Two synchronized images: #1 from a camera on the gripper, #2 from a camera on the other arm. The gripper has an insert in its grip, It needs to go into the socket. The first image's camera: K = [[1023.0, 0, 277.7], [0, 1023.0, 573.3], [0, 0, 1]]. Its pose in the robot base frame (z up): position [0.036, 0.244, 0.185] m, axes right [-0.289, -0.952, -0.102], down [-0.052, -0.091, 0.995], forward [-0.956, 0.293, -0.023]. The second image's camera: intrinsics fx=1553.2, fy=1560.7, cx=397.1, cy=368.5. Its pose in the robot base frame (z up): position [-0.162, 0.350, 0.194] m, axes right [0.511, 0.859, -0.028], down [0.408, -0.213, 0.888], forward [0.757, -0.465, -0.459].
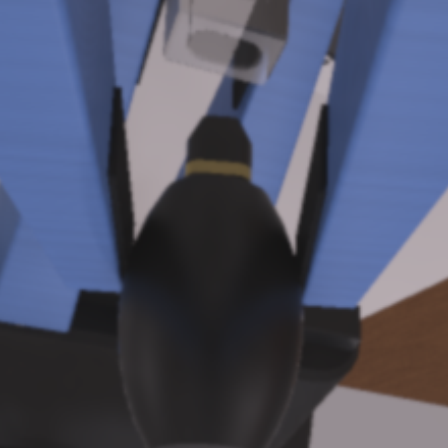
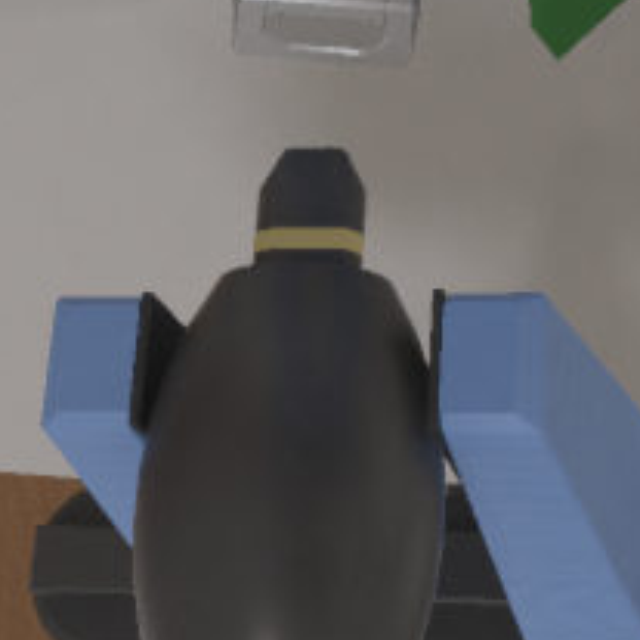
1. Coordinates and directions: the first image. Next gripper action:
Turn the insert 15° clockwise, as seen from its tail end. Then guide it straight in.
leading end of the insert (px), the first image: (220, 121)
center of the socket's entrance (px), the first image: (224, 50)
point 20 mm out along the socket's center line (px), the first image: (217, 192)
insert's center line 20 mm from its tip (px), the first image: (213, 267)
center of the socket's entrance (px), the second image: (324, 34)
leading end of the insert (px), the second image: (315, 153)
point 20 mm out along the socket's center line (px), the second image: (306, 276)
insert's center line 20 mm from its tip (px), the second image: (296, 408)
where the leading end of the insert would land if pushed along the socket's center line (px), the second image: (324, 34)
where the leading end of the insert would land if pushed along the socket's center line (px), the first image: (224, 51)
